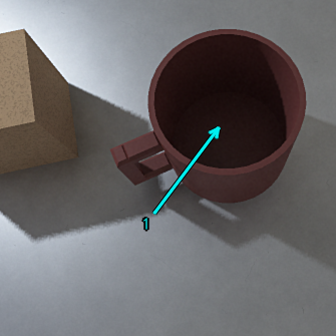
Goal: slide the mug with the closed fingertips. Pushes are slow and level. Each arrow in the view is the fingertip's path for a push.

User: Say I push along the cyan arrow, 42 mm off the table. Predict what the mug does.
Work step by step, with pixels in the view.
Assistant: The push goes from (154, 212) to (218, 128).
In the view, it goes mostly up.
The center of mass is at (219, 132). Projected to the push's height, it's at (219, 127).
The push's line passes through the center of mass.
Pushing up, through the center of mass, slides it with almost no turn.
Answer: It slides along with almost no turn.
